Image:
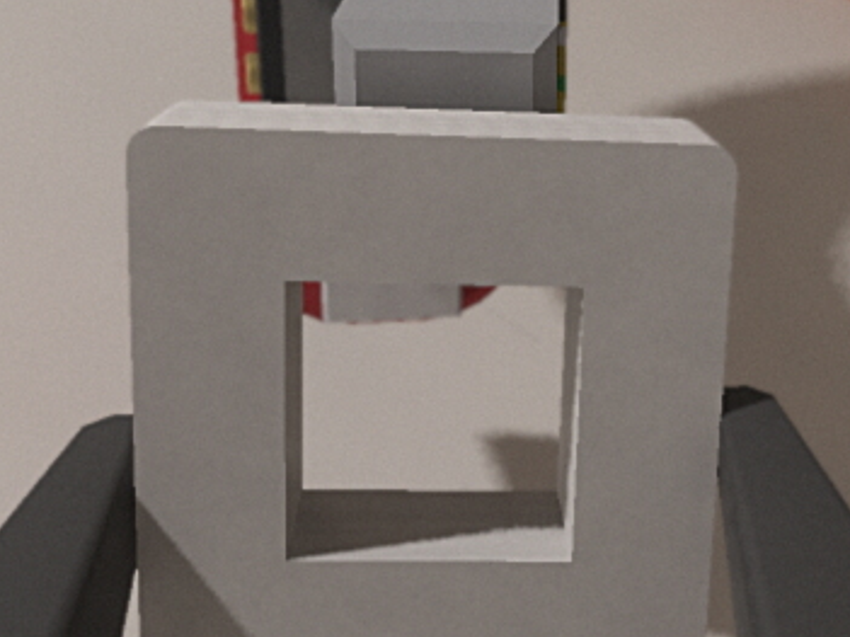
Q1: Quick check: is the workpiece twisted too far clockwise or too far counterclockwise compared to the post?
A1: clockwise

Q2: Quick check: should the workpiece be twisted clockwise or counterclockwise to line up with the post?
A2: counterclockwise

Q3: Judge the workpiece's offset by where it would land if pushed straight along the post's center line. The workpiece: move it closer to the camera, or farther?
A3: Closer

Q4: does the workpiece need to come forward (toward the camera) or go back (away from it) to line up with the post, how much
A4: forward, 14.0 mm

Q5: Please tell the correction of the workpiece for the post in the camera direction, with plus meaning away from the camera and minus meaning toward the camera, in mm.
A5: -14.0 mm

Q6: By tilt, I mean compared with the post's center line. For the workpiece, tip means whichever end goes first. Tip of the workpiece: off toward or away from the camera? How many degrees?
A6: Away, 9°

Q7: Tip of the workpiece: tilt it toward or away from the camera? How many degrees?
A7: Toward, 9°

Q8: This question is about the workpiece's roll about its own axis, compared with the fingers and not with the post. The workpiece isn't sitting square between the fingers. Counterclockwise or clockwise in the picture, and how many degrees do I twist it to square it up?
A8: Counterclockwise, 5°

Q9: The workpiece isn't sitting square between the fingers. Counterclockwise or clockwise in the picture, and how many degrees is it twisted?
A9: Clockwise, 5°

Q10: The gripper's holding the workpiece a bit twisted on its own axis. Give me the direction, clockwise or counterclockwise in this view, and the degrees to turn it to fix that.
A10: Counterclockwise, 5°

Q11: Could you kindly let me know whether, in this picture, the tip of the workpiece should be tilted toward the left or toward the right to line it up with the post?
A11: The tip should be tilted toward the right.

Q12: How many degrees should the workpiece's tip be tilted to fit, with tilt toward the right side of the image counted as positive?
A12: 2°
